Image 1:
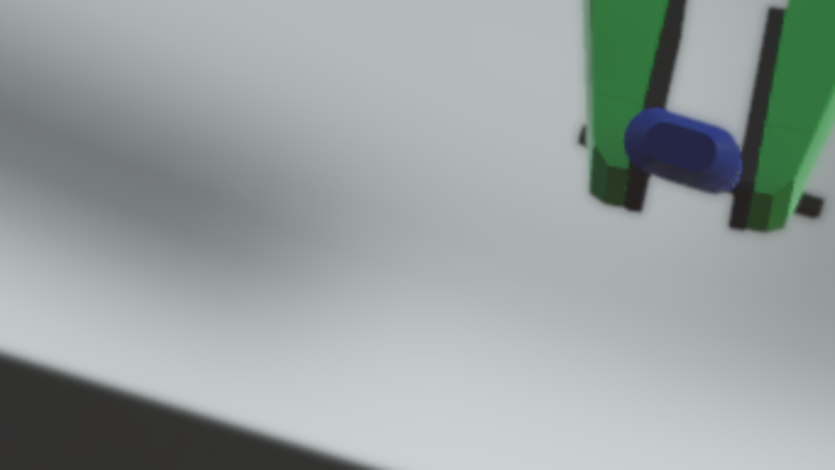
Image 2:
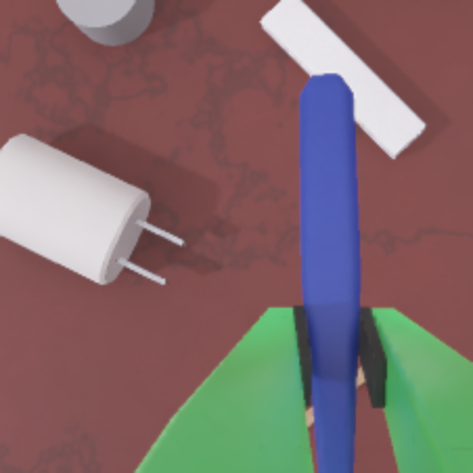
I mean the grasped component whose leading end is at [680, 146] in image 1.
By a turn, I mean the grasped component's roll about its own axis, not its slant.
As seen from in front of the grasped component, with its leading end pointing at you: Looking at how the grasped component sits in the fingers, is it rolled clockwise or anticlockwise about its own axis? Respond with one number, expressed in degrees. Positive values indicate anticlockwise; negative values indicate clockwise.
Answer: -7
